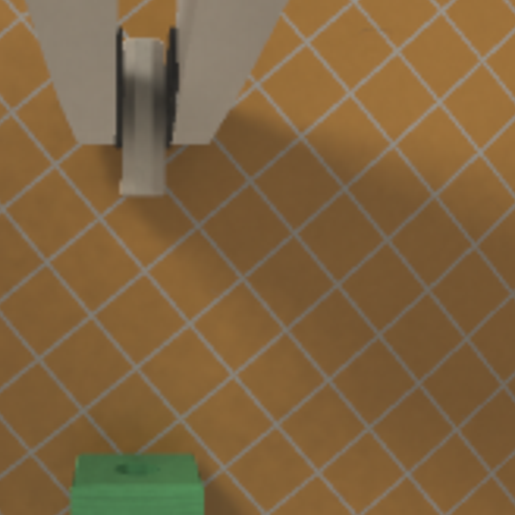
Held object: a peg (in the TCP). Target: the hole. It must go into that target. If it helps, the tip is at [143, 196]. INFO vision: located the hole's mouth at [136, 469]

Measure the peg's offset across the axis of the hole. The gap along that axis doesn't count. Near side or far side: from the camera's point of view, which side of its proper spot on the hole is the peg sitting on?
Far side
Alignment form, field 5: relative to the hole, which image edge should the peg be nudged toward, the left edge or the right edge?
Left edge
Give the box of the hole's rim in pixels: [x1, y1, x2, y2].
[113, 463, 159, 475]
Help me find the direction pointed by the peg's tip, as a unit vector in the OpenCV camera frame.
[0.00, 0.99, -0.11]
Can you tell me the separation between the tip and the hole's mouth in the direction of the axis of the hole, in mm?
41 mm
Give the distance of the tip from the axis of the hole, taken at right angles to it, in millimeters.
5 mm
